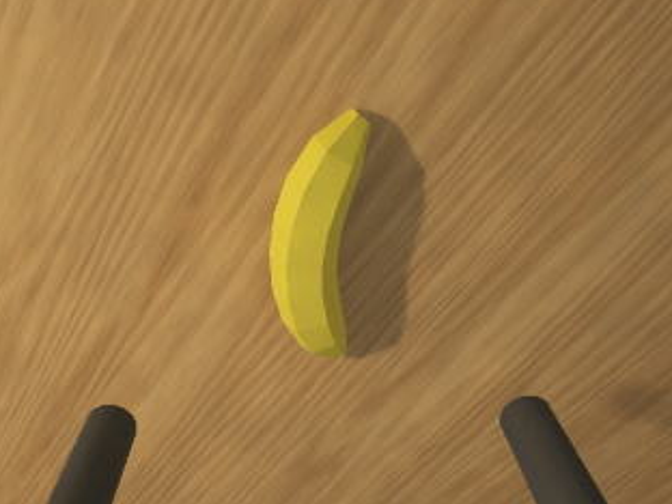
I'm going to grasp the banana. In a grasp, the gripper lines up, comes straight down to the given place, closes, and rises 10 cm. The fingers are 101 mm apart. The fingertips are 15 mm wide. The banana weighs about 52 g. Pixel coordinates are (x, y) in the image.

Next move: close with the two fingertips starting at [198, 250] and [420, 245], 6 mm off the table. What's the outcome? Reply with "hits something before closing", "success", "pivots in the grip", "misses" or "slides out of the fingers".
success
